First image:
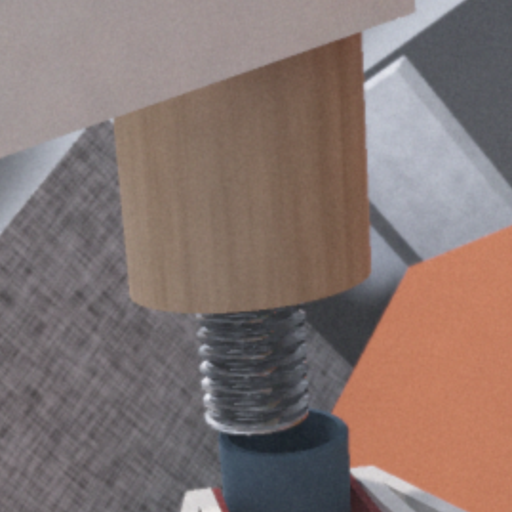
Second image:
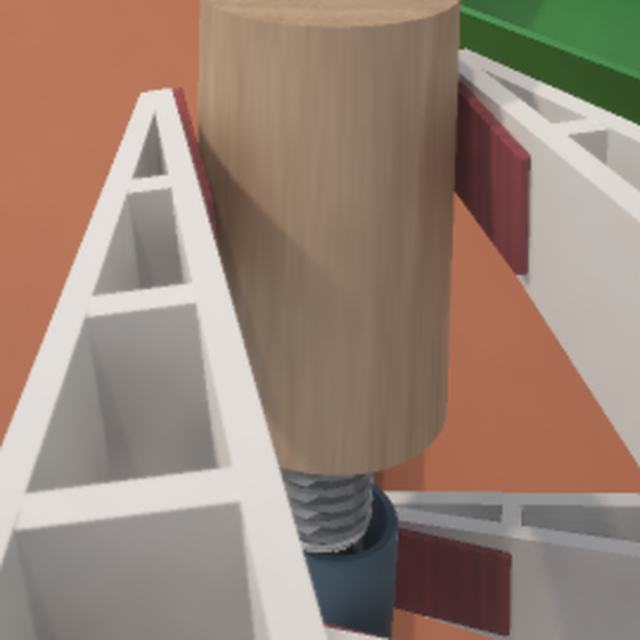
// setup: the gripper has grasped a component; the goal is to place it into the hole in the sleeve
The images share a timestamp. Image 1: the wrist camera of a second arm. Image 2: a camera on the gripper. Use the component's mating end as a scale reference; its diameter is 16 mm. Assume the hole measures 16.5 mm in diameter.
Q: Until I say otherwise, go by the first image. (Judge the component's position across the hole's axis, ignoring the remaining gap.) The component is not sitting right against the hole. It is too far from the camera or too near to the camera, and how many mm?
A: Too far from the camera, by 0.7 mm.
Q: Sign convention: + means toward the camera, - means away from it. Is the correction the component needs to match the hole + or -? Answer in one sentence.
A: The correction is +.
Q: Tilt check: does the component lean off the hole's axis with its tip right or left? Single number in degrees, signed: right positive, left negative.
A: 0.0
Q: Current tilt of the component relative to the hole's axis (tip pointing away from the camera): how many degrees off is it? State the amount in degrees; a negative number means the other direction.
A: 0.0
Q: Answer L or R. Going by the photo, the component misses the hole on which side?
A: L
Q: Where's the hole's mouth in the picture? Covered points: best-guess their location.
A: [282, 430]
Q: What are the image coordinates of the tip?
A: [256, 416]
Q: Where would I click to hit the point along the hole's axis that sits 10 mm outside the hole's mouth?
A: [279, 367]
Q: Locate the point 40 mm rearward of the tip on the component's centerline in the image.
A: [237, 134]
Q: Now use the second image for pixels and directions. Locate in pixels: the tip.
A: [313, 512]
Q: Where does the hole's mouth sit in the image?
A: [328, 510]
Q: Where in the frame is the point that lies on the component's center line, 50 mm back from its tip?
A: [322, 191]
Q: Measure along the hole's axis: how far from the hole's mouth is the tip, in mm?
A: 2.3 mm
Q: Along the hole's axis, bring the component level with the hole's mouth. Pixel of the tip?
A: [313, 525]
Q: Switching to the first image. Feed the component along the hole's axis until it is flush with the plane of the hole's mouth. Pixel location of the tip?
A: [257, 429]
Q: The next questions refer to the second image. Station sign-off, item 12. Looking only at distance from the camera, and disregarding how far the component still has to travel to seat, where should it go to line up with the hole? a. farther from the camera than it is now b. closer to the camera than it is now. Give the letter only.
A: a
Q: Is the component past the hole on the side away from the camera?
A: No
